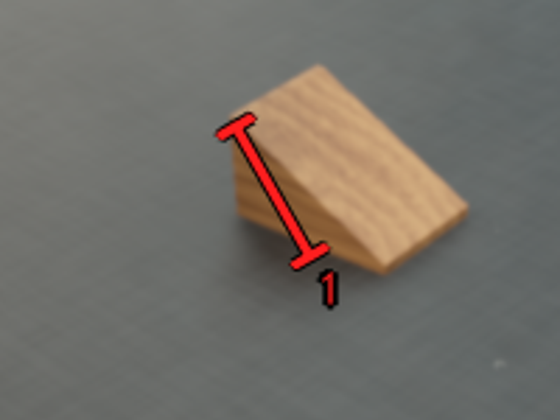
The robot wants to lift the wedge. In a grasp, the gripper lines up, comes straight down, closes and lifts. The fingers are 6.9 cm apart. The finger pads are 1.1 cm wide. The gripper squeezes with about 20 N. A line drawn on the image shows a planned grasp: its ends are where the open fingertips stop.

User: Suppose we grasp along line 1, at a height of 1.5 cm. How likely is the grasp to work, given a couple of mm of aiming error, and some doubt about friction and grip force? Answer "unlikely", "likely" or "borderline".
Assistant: unlikely
